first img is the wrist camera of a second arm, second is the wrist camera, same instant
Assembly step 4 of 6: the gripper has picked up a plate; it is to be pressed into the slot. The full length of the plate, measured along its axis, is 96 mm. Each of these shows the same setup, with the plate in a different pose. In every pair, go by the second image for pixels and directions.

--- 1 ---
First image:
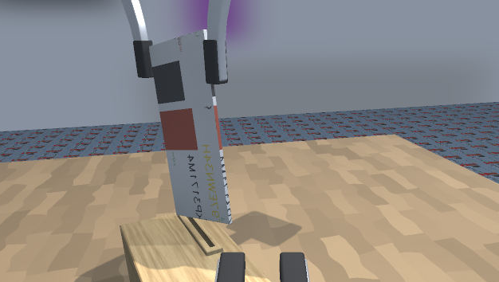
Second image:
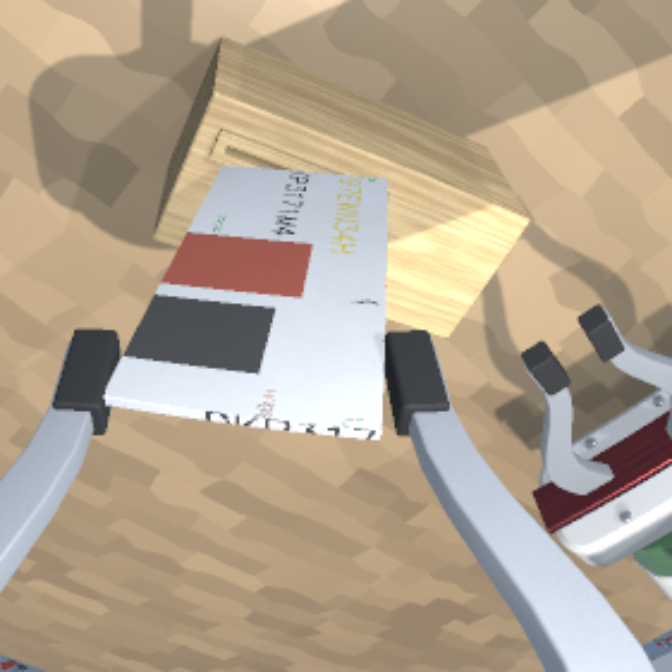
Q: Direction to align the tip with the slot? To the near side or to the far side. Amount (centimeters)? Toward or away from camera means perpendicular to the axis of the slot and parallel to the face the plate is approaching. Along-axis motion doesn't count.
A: 0.35 cm to the far side
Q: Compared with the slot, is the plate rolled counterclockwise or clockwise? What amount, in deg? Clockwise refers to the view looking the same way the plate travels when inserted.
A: 23° counterclockwise
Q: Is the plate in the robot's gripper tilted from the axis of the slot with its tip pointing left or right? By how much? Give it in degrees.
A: 9° right
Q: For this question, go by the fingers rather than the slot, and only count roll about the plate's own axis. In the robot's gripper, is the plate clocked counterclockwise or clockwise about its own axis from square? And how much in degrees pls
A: 0°
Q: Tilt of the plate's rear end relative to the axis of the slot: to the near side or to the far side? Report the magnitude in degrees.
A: 5° to the near side
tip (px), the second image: [304, 174]

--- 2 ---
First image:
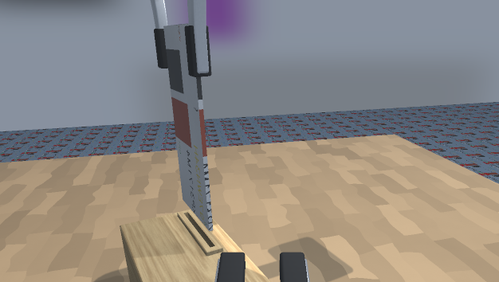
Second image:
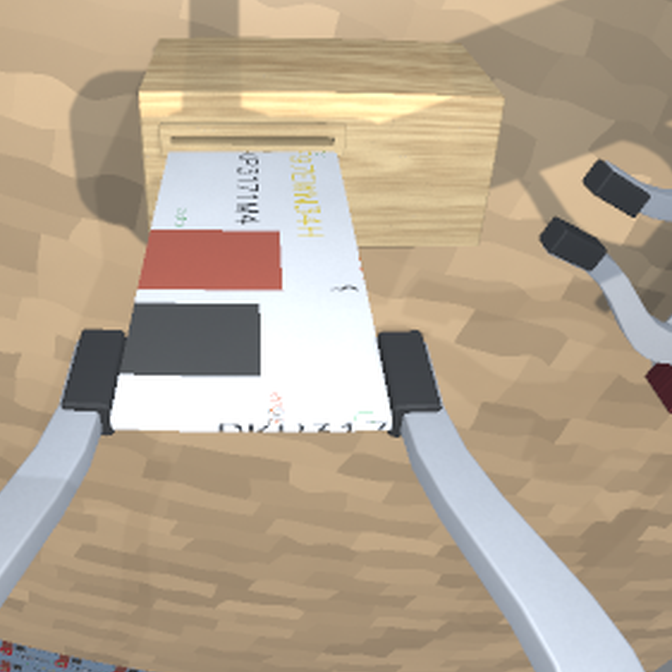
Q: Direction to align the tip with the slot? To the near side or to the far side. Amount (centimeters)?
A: 0.00 cm
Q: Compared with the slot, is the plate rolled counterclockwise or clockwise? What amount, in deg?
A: 0°
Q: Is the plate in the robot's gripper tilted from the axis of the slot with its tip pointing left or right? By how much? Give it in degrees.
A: 0°
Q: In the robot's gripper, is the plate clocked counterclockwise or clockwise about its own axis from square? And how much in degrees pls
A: 0°
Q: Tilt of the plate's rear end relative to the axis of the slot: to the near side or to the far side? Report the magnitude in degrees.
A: 0°
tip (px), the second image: [252, 154]

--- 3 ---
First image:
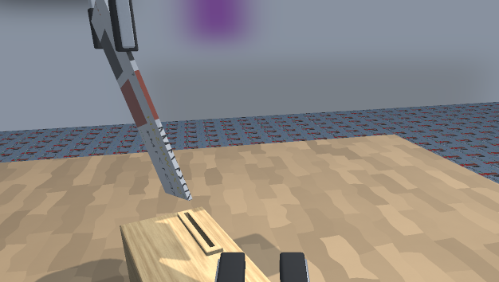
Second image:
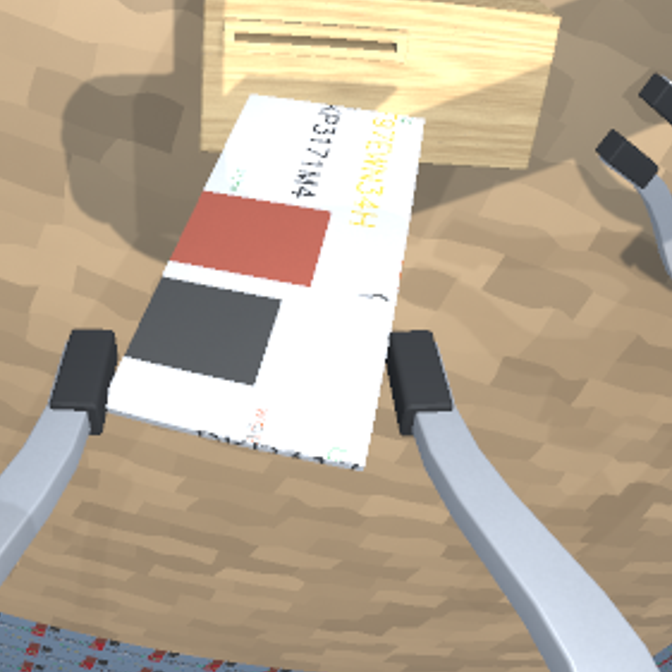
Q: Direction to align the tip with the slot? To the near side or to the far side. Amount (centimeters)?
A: 1.10 cm to the near side
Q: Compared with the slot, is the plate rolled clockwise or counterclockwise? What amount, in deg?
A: 3° counterclockwise
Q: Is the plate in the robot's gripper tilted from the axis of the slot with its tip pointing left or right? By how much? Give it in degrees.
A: 18° right
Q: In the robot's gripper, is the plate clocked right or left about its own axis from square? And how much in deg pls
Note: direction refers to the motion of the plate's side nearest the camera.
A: 2° left
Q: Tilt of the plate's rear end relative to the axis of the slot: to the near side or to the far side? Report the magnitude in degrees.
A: 7° to the far side
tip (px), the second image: [336, 108]

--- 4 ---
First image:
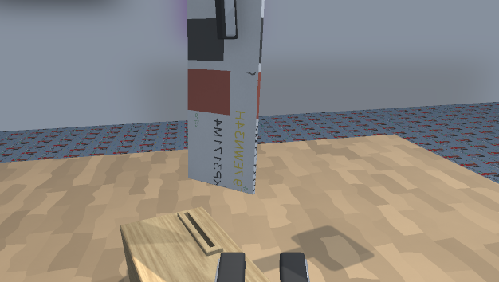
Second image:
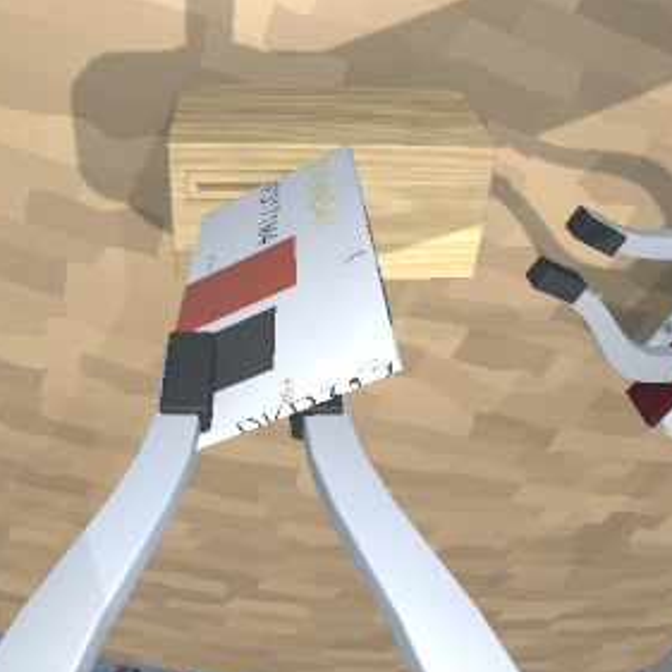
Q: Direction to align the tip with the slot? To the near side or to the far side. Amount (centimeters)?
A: 1.43 cm to the far side
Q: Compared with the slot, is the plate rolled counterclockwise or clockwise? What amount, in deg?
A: 29° counterclockwise
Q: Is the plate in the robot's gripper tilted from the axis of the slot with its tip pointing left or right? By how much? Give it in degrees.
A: 2° right
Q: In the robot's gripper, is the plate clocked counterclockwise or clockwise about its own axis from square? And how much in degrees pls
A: 29° counterclockwise
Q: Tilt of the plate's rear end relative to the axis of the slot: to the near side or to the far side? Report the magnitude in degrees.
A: 6° to the near side
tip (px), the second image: [275, 182]

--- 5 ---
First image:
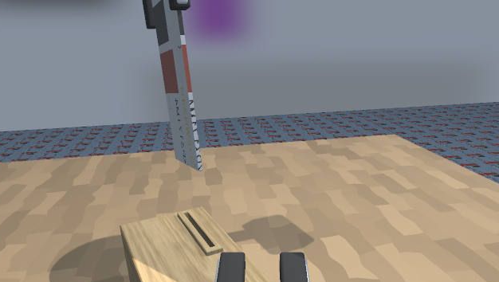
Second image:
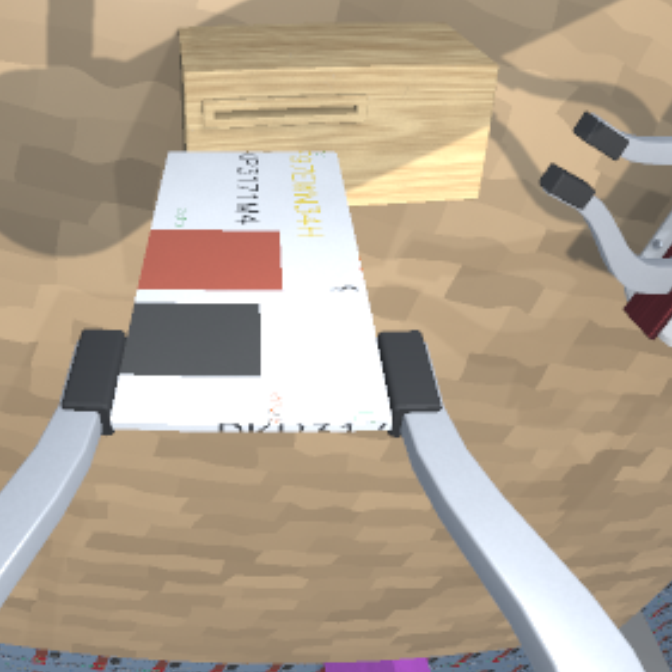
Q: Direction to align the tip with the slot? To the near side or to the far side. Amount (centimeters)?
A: 0.68 cm to the far side
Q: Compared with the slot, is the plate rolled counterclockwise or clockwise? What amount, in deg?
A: 0°
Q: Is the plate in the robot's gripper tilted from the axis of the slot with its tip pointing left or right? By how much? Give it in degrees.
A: 7° right
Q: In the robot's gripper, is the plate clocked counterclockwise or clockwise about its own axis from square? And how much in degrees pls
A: 0°
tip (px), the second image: [252, 154]
